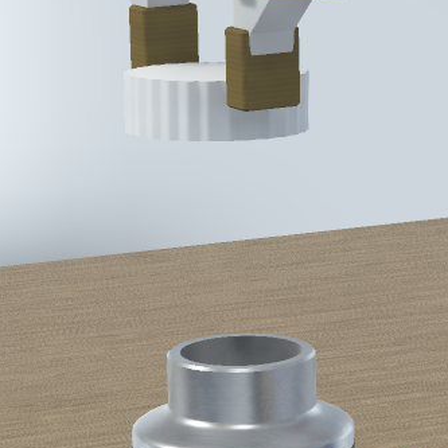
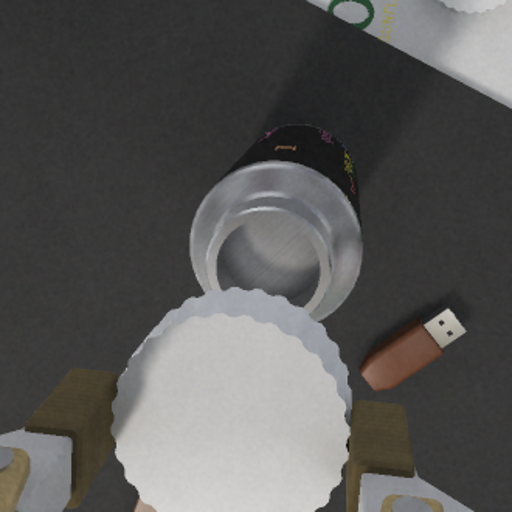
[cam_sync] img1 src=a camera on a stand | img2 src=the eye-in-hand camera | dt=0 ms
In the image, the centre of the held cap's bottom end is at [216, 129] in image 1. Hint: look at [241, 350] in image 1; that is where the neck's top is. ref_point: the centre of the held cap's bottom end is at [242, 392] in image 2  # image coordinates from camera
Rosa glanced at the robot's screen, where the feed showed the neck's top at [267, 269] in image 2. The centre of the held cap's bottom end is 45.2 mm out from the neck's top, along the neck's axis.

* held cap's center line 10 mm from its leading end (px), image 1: [216, 77]
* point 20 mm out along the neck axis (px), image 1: [238, 252]
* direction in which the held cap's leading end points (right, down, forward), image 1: [0.01, 0.97, 0.24]
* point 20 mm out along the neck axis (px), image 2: [255, 303]
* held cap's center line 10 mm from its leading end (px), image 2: [229, 426]
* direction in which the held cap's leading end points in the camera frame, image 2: [0.10, -0.11, 0.99]
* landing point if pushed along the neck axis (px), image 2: [272, 289]
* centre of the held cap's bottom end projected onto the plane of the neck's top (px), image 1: [223, 355]

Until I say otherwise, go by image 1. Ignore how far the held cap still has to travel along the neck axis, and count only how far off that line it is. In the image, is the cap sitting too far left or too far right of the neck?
Left

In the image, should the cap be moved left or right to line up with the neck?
Right

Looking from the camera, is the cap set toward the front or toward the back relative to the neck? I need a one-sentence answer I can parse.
It is set toward the front.

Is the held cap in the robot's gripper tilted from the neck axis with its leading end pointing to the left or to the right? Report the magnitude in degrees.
1 degree left

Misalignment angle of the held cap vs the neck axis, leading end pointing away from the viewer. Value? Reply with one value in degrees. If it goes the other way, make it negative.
-2

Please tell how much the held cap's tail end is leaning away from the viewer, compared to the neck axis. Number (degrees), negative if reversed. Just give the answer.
2

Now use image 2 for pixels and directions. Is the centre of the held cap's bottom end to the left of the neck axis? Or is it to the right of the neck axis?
right

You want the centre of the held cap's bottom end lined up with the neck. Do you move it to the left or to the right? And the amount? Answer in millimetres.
2.5 mm left
